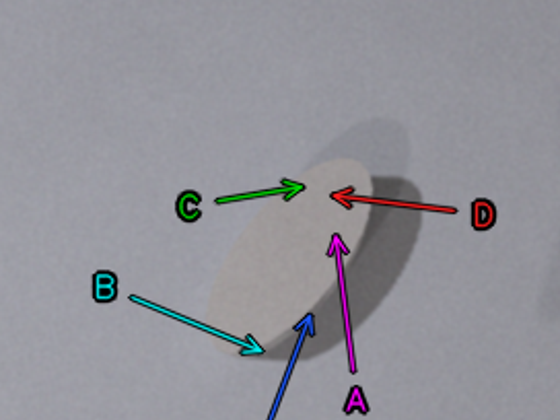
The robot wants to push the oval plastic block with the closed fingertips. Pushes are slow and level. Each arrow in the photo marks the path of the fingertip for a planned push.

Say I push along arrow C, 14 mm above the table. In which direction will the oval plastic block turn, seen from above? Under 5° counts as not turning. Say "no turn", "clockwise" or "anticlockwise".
clockwise
